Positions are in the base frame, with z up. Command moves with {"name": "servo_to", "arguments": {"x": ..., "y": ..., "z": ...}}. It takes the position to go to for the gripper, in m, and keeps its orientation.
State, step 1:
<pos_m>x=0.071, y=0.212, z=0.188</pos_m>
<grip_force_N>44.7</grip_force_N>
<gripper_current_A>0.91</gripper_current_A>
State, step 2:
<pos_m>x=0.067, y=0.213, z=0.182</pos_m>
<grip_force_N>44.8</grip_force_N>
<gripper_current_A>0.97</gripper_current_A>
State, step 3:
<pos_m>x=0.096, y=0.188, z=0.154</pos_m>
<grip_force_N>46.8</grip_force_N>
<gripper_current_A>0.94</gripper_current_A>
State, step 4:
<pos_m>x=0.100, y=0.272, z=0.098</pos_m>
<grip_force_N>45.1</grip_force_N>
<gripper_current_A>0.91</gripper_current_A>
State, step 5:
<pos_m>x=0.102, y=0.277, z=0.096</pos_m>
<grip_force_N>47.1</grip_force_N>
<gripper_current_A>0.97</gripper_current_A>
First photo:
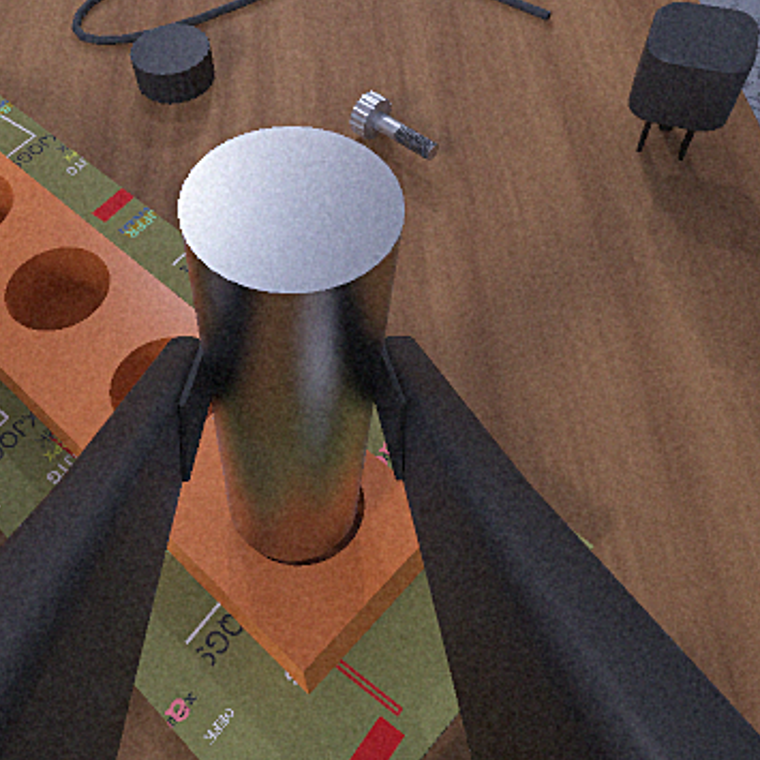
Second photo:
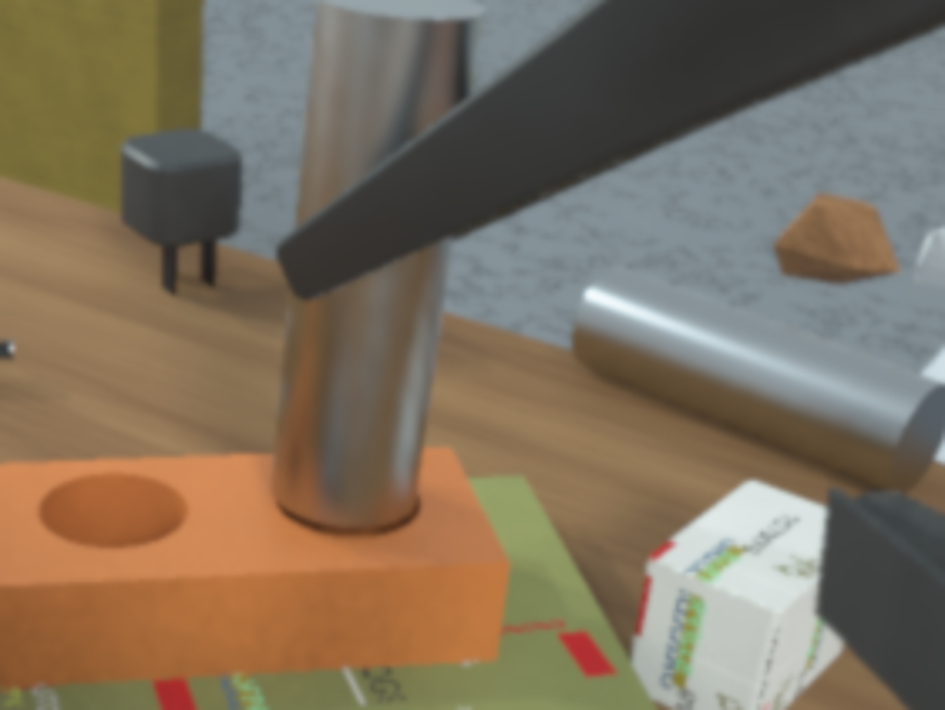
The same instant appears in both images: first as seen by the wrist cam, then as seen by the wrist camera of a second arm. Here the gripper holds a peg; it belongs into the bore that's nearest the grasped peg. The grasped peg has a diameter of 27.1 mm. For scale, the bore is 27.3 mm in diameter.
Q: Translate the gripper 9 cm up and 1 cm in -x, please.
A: {"name": "servo_to", "arguments": {"x": 0.092, "y": 0.277, "z": 0.186}}
